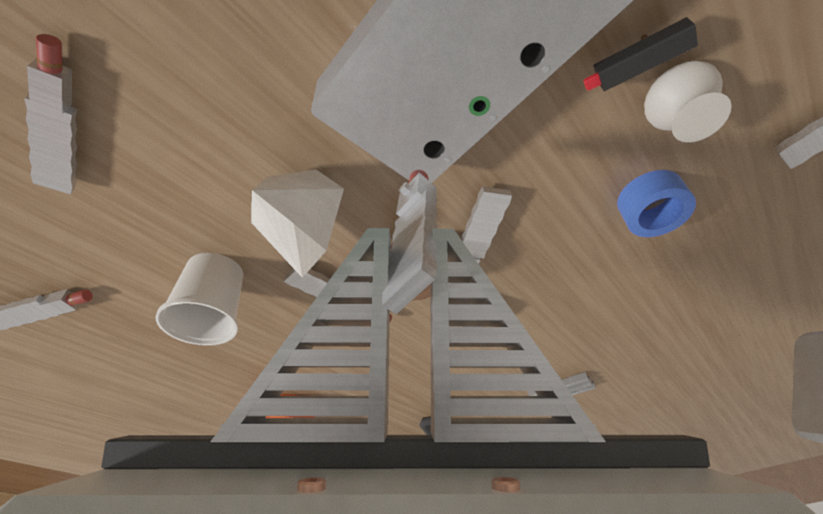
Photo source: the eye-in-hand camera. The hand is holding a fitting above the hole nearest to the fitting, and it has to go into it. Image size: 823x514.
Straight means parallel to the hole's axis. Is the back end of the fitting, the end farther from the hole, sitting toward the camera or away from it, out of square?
Toward the camera

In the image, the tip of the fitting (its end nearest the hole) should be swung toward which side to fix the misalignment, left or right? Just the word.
left

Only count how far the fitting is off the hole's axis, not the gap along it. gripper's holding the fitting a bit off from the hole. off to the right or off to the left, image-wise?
to the left

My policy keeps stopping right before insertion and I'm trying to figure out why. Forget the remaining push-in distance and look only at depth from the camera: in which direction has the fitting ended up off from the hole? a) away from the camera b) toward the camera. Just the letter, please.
b
